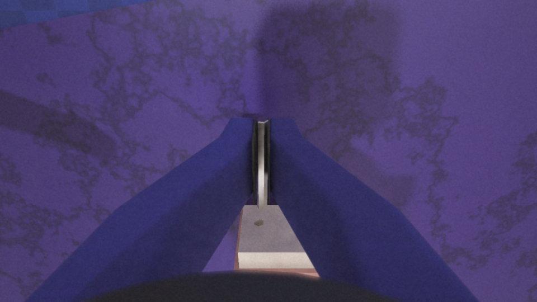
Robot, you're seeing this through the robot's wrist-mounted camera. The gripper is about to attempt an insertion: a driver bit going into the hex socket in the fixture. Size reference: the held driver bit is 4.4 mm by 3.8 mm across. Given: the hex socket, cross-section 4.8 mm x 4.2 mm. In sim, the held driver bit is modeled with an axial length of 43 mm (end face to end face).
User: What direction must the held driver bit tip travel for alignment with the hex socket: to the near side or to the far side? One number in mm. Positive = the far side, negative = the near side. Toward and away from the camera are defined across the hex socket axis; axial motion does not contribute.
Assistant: 0.4

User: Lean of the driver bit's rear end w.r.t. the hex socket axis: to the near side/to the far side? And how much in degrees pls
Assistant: Near side, 7°

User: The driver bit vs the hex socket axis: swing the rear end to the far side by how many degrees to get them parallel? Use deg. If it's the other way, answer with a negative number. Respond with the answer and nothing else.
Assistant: 7

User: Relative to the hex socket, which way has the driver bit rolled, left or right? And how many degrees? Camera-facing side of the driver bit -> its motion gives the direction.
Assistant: Hard to tell from this view: somewhere between 15° right and 50° right. A closer look or another angle would help.

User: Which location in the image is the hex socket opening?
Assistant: [258, 222]

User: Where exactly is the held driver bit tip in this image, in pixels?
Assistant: [262, 207]

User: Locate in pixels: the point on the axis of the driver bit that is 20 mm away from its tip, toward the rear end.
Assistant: [262, 171]

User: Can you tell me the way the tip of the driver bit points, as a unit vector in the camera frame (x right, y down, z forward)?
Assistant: [-0.01, 0.81, 0.59]

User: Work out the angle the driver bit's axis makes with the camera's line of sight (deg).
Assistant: 43°

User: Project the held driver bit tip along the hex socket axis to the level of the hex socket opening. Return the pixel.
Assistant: [262, 223]

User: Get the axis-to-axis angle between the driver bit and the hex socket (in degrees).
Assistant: 7°
